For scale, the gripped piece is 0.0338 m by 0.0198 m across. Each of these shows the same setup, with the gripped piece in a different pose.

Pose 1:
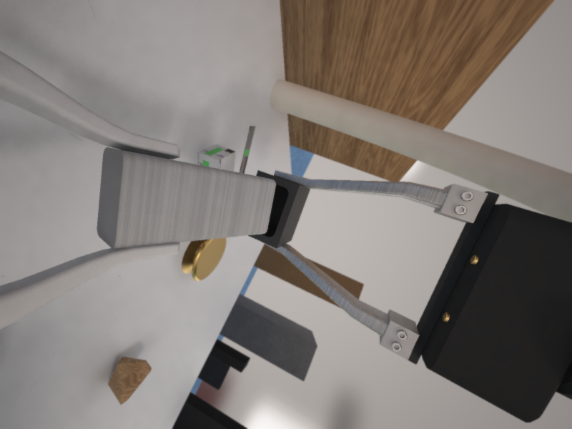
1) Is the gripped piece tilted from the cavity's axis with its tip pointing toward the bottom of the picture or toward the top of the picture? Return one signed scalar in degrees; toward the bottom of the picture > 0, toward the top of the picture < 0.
3
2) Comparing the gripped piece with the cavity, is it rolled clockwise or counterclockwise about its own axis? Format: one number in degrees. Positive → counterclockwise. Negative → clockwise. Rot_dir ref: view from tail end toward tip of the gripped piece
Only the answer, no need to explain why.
7
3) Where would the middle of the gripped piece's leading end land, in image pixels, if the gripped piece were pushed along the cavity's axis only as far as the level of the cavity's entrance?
(268, 204)
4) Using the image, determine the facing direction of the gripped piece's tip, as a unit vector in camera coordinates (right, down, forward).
[0.59, 0.00, 0.81]

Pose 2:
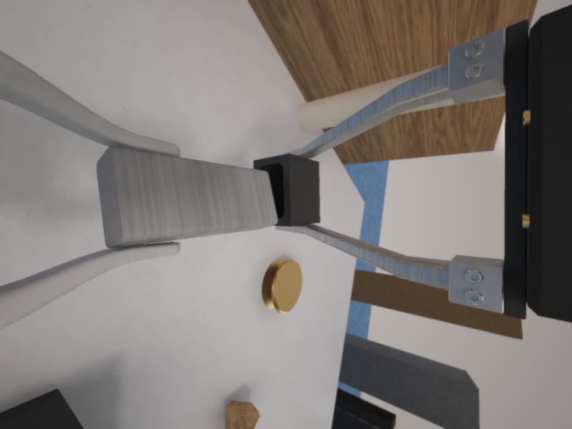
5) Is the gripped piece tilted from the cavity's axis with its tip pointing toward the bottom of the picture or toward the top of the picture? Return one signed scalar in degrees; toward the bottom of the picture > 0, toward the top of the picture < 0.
0
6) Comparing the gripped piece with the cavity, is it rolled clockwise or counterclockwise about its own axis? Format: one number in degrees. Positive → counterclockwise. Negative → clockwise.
14
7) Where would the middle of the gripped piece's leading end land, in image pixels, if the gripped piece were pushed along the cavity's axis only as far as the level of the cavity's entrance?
(273, 200)
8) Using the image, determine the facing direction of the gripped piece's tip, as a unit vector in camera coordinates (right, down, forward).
[0.61, -0.04, 0.79]

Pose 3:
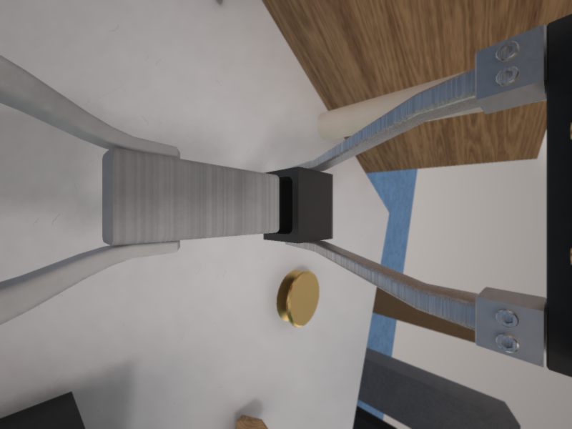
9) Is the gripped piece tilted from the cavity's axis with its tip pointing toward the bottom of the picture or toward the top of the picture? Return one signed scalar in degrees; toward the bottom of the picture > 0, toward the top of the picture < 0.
0
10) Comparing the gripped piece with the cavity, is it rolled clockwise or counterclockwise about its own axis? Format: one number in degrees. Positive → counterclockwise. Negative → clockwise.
0
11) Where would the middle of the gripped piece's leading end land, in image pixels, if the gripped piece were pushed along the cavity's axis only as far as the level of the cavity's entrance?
(279, 204)
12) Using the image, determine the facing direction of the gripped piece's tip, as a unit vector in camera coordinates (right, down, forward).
[0.69, 0.00, 0.73]

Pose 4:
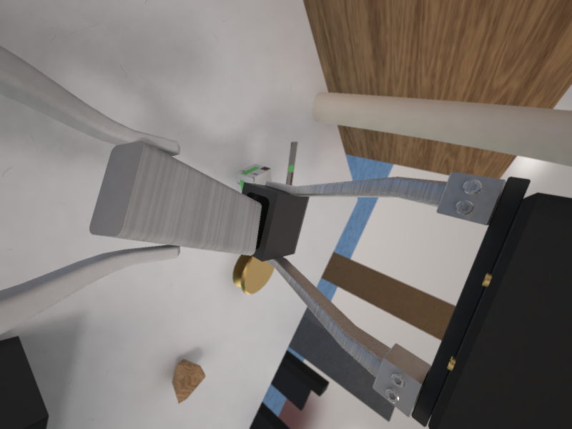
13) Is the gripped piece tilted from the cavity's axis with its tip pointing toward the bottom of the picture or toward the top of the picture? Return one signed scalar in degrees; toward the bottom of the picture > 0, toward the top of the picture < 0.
13
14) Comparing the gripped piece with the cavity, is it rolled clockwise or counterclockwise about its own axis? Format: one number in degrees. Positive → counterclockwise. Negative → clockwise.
17
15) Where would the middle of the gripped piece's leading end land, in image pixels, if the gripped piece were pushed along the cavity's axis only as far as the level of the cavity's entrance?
(253, 227)
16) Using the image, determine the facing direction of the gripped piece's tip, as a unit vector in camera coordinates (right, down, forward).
[0.42, 0.23, 0.88]

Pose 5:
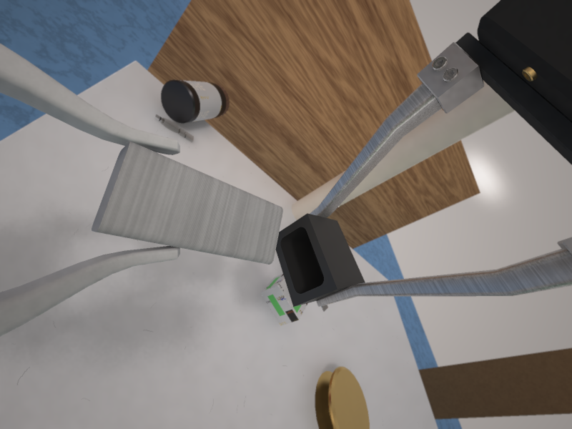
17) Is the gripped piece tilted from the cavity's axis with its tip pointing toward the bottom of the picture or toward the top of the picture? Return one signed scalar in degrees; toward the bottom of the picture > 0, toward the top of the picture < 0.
9
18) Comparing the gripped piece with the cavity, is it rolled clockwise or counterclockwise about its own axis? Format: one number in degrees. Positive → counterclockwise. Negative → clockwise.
-30
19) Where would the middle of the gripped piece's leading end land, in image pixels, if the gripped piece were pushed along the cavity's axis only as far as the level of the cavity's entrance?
(282, 235)
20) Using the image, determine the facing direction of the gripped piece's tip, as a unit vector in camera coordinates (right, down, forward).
[0.68, 0.28, 0.67]

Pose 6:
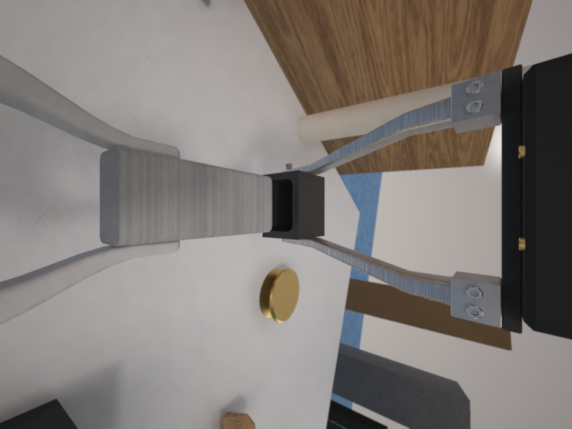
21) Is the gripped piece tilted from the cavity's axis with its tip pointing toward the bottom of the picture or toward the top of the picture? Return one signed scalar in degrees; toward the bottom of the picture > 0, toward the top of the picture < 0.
0
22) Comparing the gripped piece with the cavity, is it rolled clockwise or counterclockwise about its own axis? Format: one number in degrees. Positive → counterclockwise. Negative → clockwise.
0
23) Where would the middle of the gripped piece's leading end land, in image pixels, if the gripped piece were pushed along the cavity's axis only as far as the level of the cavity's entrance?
(279, 205)
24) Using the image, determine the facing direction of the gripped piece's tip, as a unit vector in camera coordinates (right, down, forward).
[0.59, 0.00, 0.81]

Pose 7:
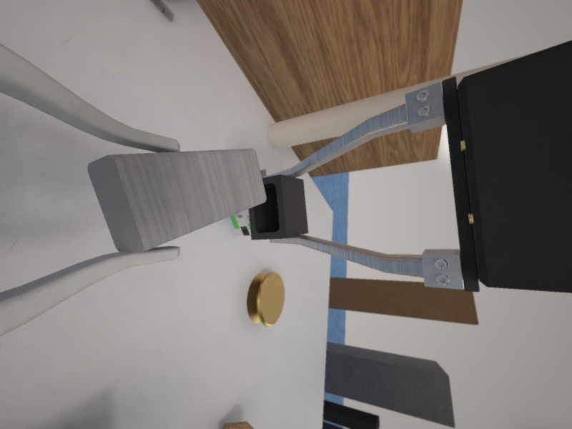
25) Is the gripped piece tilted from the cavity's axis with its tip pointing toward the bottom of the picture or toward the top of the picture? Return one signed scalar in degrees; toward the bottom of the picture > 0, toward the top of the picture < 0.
-13
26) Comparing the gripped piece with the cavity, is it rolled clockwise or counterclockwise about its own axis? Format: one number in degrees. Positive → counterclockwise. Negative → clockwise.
0
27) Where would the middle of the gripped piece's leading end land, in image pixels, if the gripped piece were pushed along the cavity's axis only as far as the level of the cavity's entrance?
(271, 181)
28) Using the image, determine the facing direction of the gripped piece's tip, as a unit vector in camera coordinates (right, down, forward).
[0.46, -0.26, 0.85]
